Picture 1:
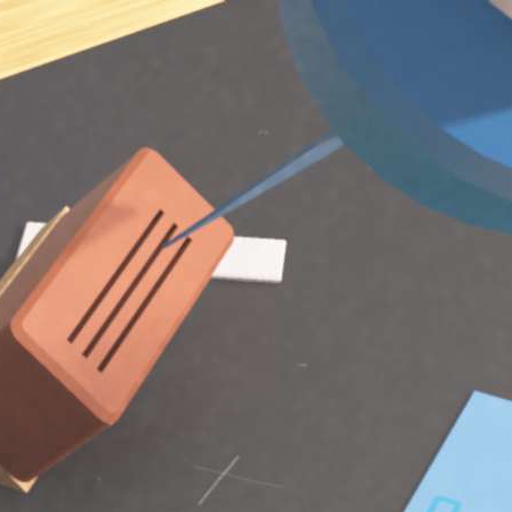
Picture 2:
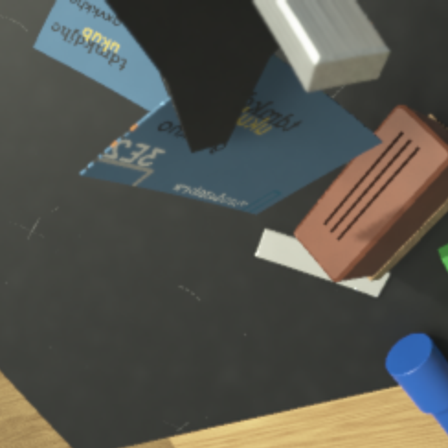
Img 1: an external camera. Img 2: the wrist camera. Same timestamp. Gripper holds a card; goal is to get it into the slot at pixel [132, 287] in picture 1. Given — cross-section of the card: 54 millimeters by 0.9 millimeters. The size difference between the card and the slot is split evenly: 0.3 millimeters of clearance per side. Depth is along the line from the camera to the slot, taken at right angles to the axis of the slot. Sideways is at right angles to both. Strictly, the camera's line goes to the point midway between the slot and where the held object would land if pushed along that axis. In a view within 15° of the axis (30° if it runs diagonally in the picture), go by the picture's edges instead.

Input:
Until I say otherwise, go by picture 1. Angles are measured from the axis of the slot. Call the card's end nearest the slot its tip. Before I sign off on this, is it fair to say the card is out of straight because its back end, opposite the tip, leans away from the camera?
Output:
No
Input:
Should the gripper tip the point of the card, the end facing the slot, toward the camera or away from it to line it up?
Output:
Toward the camera
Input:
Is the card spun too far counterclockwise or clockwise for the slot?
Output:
Clockwise
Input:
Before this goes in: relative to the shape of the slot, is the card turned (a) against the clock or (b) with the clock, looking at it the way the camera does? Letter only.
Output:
b
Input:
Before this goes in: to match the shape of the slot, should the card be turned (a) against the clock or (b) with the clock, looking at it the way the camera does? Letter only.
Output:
a
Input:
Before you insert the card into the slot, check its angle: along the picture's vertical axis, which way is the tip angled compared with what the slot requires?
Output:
Up
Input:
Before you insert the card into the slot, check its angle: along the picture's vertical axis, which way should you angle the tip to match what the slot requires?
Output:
Down
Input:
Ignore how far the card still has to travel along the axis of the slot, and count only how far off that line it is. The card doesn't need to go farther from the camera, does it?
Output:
Yes, it does.
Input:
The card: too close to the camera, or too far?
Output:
Too close
